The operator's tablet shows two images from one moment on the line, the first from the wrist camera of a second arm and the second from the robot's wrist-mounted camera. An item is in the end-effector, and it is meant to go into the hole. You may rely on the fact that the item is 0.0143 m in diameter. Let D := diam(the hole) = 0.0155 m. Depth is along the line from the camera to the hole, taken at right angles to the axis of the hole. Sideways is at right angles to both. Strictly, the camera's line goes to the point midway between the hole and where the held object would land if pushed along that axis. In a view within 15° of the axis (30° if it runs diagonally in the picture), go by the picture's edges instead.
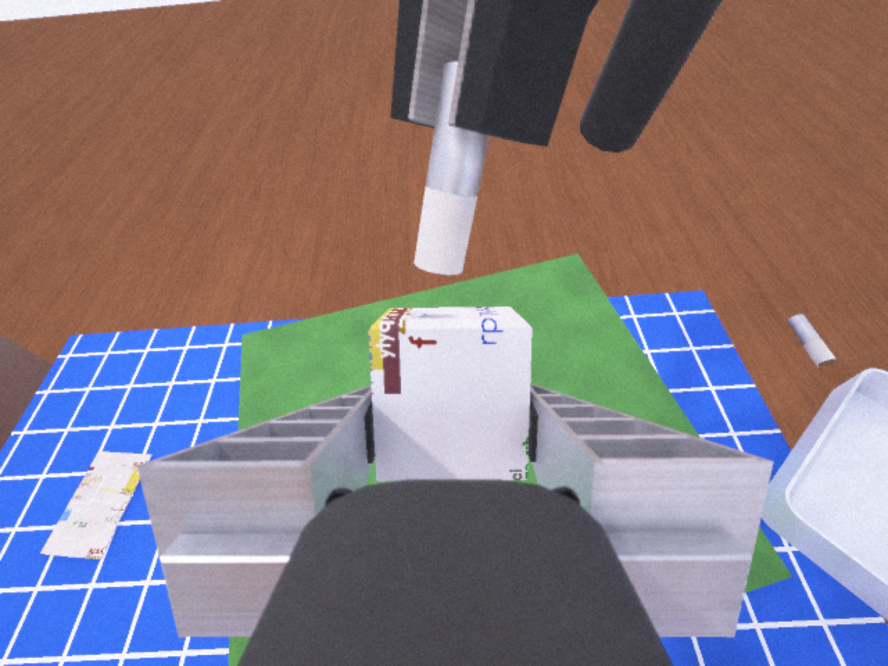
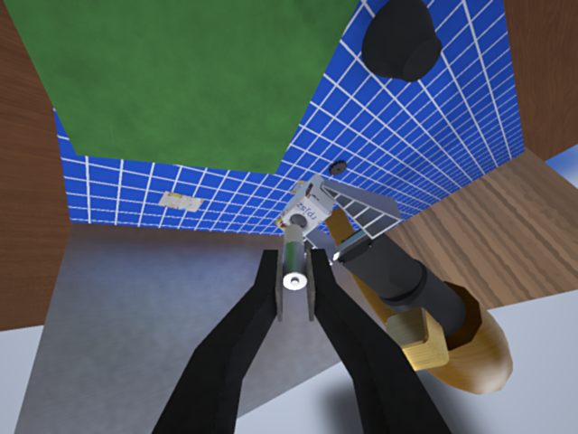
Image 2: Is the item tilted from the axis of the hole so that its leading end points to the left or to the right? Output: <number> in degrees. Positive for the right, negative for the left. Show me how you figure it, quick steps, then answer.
Leading end at [293, 231]
50 mm back along its center line: [294, 281]
If it were straight, that would be at [269, 279]
The difference has a component of 23.4 px to the right
At about 1.75 px/mm, that's 23.4 / 1.75 = 13.4 mm
Its back end leans asin(13.4 / 50) = 16° that way, so its leading end points to the left
Final answer: -16
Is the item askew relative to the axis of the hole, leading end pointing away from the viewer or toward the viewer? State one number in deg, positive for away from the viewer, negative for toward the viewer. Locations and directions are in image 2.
7
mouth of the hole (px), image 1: [438, 312]
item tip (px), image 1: [438, 267]
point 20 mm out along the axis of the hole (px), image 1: [437, 244]
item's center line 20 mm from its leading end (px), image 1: [450, 197]
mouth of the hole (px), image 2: [297, 222]
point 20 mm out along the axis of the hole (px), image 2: [290, 236]
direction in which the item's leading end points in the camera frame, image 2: [0.00, -0.51, 0.86]
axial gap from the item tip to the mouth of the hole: 13.4 mm
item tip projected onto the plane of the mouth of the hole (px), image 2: [297, 222]
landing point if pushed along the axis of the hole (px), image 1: [438, 313]
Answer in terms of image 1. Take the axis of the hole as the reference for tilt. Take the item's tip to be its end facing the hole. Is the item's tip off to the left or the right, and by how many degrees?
The left, 11°
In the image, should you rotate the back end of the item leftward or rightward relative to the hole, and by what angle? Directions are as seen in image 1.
Leftward, 11°
